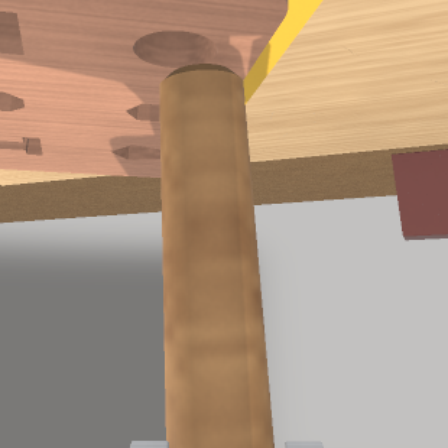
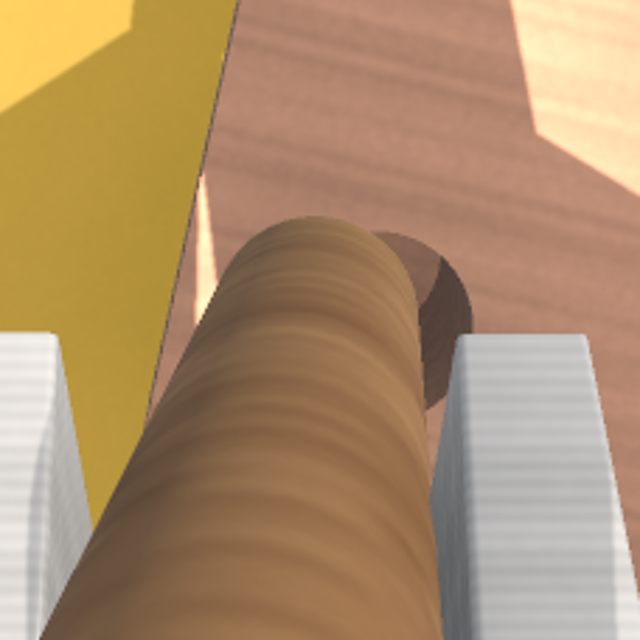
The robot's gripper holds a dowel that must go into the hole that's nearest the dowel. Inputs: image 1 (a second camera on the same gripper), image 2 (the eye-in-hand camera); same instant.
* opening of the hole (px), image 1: (175, 50)
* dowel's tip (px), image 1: (201, 75)
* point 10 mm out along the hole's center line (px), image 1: (173, 111)
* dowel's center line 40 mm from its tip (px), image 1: (216, 372)
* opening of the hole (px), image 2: (373, 330)
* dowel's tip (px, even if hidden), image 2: (316, 314)
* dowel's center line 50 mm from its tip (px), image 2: (273, 530)
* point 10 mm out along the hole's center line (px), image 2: (382, 367)
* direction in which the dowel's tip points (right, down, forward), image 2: [0.03, -0.29, 0.96]
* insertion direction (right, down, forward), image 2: [-0.03, -0.33, 0.94]
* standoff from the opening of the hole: 3.4 mm
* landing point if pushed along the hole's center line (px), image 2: (314, 303)
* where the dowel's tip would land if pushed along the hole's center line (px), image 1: (201, 55)
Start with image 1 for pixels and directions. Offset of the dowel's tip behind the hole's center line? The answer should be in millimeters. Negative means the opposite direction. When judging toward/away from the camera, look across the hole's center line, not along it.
1.5
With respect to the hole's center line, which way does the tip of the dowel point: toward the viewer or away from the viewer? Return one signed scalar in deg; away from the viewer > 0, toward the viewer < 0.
-3
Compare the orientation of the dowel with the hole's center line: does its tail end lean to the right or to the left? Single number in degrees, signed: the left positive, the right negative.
-4
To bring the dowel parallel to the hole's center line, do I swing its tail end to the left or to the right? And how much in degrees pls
left, 4°
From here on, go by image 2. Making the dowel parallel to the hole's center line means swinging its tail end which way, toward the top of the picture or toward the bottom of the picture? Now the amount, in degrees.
down, 3°
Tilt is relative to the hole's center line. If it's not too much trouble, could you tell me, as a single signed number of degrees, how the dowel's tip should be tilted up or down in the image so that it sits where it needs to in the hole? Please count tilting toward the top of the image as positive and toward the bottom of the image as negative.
+3°
